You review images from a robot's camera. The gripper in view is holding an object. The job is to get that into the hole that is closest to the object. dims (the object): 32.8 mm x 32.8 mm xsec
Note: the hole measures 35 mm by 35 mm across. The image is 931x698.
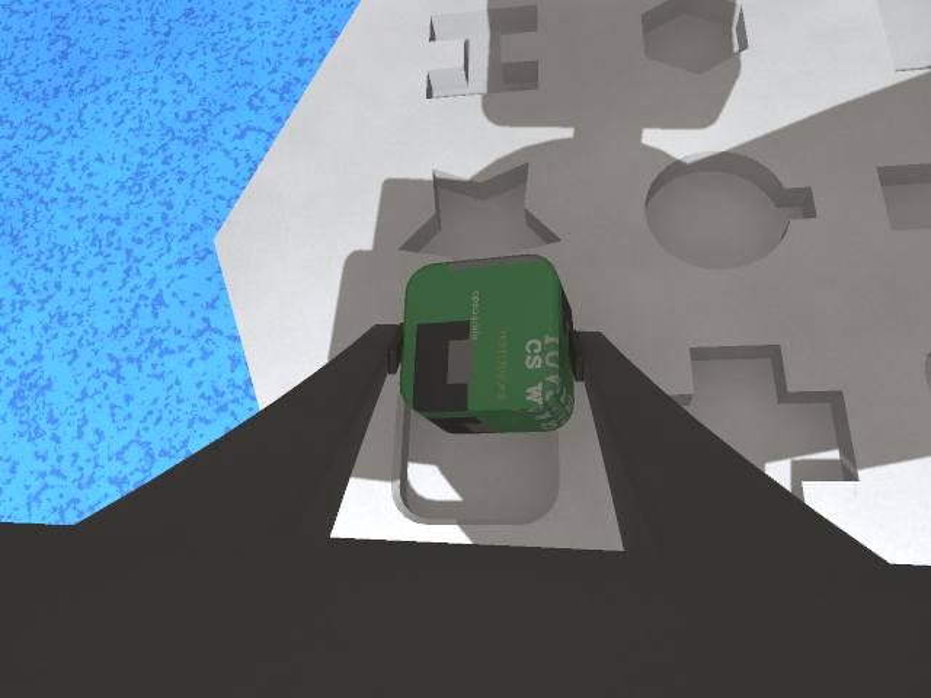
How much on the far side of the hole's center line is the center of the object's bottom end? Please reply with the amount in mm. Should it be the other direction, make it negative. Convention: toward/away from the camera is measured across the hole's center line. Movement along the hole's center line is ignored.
13

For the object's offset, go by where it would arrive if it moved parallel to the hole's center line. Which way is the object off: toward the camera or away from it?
Away from the camera, 13 mm.

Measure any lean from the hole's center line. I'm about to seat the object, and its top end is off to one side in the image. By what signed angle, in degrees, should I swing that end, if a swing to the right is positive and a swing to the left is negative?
8°

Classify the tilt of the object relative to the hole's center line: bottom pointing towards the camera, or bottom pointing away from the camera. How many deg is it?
1° away

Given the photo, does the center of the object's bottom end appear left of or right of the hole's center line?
Right

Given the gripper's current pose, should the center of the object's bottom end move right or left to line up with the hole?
Left

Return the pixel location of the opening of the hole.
x=474, y=440

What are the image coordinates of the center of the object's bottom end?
x=503, y=364

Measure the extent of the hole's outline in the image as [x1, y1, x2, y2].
[395, 367, 553, 517]

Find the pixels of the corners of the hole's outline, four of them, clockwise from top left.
x=404, y=371, x=549, y=367, x=553, y=517, x=395, y=517

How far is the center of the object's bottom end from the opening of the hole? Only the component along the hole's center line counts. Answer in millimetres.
5 mm

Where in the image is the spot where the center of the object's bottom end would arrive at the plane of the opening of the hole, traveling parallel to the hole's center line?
x=505, y=371

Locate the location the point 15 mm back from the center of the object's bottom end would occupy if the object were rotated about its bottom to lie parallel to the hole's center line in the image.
x=496, y=338

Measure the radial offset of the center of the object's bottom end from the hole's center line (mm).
18
